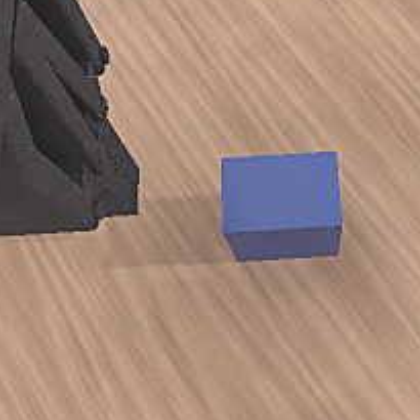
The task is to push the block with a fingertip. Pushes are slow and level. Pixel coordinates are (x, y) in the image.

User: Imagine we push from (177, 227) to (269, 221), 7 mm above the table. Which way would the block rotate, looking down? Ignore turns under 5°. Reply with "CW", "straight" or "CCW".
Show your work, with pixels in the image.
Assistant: In the image, it goes mostly right.
The center of mass is at (283, 210). Projected to the push's height, it's at (285, 220).
The push's line passes through the center of mass.
Pushing right, through the center of mass, slides it with almost no turn.
Answer: straight
